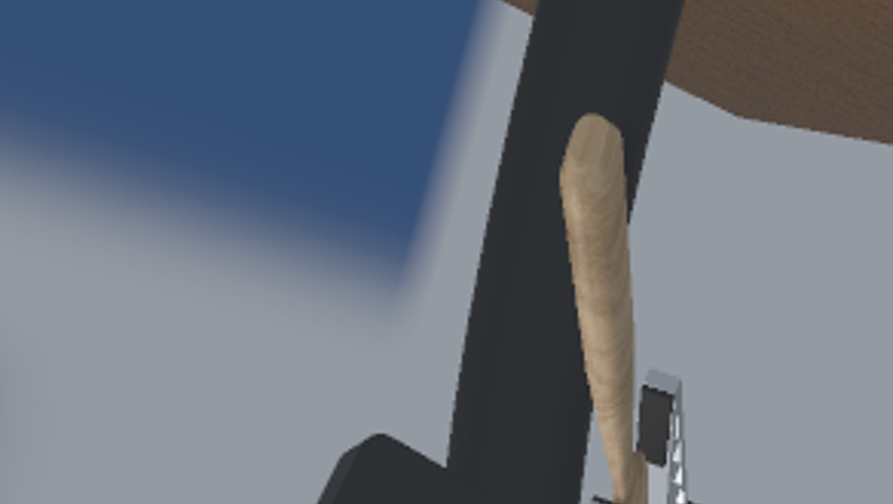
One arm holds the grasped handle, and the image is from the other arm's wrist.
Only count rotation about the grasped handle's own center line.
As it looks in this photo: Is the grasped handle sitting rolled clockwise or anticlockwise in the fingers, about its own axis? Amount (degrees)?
Anticlockwise, 8°
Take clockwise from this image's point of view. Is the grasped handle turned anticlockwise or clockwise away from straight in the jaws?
Anticlockwise
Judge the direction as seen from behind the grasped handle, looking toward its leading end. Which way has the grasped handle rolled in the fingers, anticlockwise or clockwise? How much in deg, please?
Clockwise, 8°
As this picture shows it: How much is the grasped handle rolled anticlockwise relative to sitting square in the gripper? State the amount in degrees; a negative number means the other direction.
8
